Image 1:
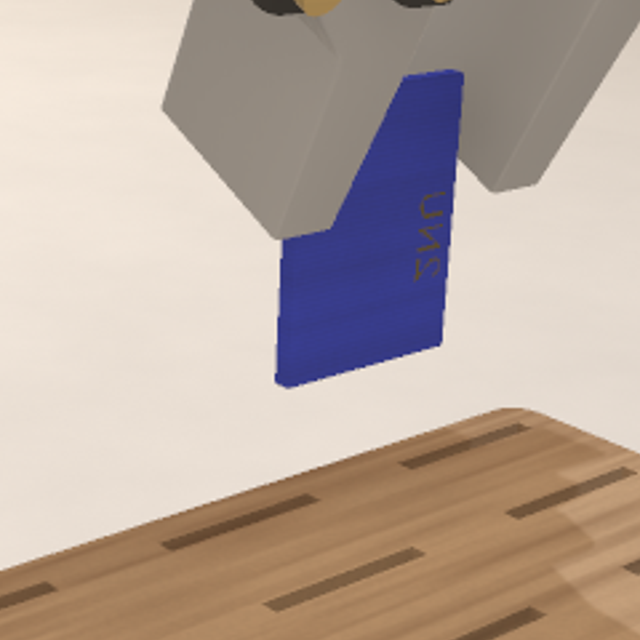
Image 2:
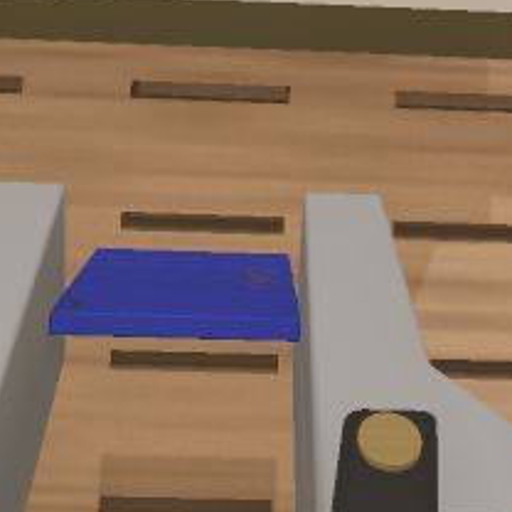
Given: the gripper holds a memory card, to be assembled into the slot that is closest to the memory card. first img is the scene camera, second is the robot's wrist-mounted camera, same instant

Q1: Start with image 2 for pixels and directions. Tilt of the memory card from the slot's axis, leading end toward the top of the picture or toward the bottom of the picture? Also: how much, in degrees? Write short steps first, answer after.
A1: Leading end at [192, 259]
30 mm back along its center line: [176, 321]
If it were straight, that would be at [176, 321]
The difference has a component of 0.0 px toward the bottom of the picture
At about 11.07 px/mm, that's 0.0 / 11.07 = 0.0 mm
Its back end leans asin(0.0 / 30) = 0° that way
Answer: 0°
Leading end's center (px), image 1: [361, 364]
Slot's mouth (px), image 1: [347, 578]
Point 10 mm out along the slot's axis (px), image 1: [352, 501]
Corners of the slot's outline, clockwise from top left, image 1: [261, 603], [412, 546], [427, 554], [276, 612]
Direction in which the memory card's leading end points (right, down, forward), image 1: [-0.04, 0.92, 0.38]
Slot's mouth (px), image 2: [202, 223]
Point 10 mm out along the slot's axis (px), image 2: [199, 235]
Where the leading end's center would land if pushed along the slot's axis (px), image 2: [202, 223]
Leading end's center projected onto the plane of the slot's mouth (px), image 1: [347, 578]
